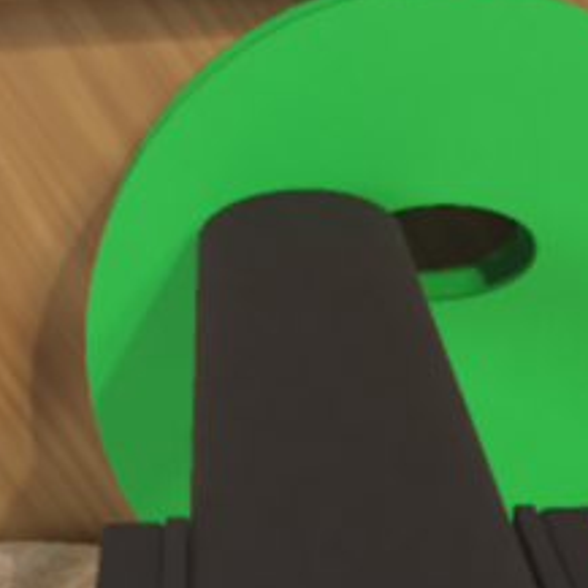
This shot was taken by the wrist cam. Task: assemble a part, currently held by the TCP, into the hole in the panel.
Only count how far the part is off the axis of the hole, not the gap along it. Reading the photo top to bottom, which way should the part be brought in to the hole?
Toward the bottom
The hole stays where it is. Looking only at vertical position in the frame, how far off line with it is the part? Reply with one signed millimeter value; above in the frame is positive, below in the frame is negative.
+3.1 mm
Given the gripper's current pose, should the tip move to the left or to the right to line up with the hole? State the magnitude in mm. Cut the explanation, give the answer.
Right, 17.8 mm
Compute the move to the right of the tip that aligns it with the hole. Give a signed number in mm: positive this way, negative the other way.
17.8
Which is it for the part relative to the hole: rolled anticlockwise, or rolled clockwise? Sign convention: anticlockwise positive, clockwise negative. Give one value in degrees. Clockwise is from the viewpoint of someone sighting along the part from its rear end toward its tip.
0
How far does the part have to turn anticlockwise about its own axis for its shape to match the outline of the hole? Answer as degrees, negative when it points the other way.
0
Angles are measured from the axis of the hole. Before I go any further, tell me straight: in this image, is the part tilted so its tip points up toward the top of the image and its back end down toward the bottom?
Yes
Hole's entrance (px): [437, 253]
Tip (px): [298, 237]
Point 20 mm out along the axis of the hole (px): [456, 290]
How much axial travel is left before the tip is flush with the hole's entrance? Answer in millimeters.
Can't tell exactly from nearly end-on: about 0 to 25 mm. A look from the side would settle it.
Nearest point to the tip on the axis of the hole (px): [441, 262]
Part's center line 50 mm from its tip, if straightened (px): [319, 343]
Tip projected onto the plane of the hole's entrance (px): [297, 229]
